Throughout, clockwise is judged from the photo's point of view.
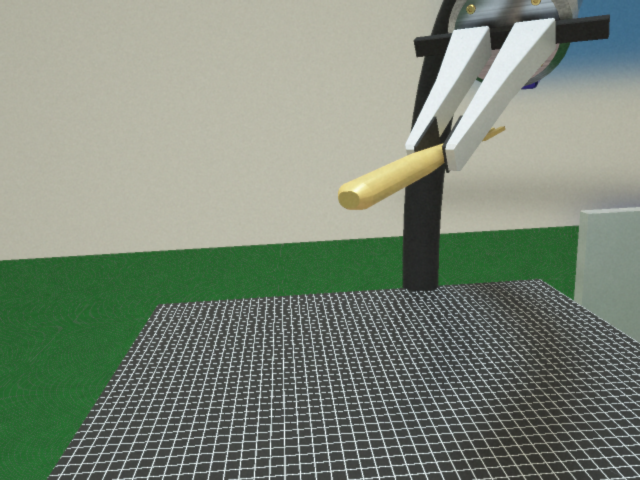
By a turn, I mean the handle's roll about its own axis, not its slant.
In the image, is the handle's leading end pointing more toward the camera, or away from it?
toward
